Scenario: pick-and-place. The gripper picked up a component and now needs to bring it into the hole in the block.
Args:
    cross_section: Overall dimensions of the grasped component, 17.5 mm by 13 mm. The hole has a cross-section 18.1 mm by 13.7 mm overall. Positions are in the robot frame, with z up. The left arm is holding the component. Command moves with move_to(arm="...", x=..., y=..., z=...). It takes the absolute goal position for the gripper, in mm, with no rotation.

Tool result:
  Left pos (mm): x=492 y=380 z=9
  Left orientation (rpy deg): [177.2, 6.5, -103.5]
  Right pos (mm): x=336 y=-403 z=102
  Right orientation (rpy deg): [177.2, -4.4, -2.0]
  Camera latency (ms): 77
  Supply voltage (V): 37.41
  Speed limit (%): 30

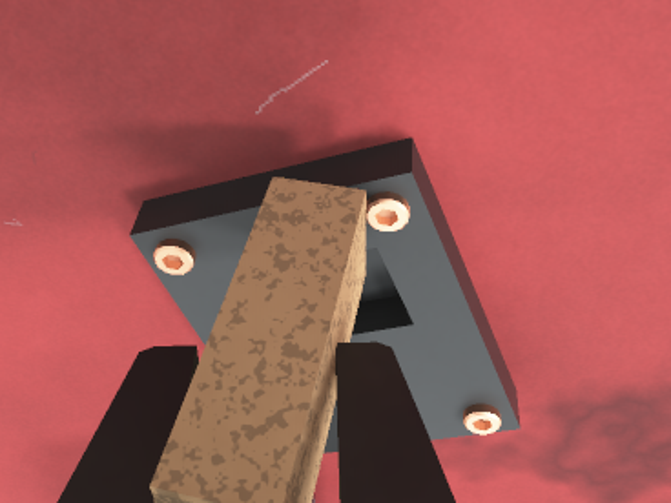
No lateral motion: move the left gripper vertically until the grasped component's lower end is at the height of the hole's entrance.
move_to(arm="left", x=492, y=380, z=5)
